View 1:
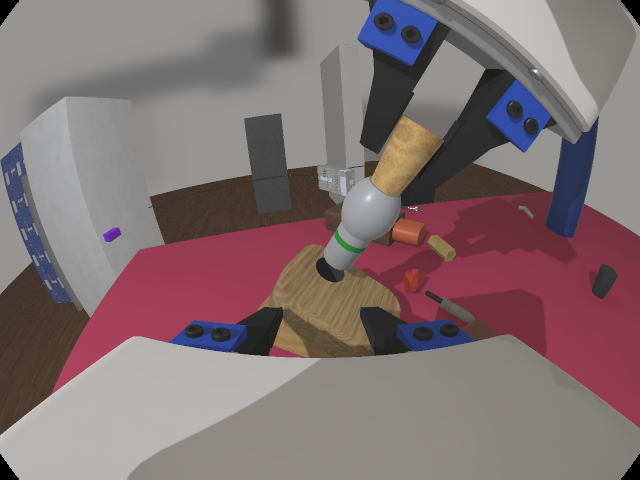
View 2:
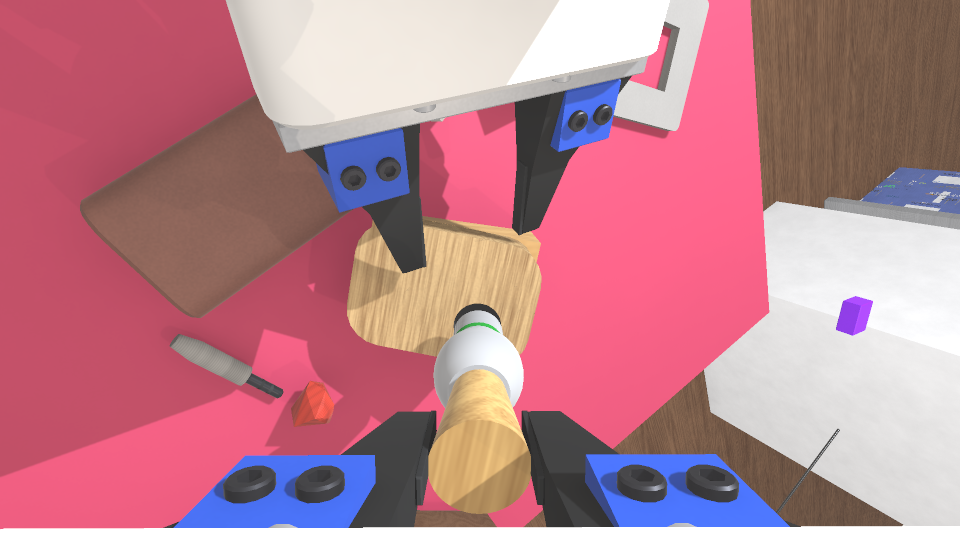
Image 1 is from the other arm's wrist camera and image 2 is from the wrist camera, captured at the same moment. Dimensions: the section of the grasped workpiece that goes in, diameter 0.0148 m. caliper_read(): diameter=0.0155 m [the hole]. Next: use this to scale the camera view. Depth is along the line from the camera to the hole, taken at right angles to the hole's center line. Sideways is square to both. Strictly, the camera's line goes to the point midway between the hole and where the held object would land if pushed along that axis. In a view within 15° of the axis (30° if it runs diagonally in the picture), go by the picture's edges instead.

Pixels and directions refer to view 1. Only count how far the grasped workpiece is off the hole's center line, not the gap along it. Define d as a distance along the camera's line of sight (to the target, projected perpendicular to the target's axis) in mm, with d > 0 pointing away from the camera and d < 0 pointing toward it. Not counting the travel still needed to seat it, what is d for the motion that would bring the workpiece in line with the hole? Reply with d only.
0.9
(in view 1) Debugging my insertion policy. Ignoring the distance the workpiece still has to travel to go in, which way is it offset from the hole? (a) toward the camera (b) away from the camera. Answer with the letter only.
a
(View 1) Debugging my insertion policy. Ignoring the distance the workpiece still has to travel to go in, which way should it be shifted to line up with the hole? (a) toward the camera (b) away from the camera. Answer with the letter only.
b
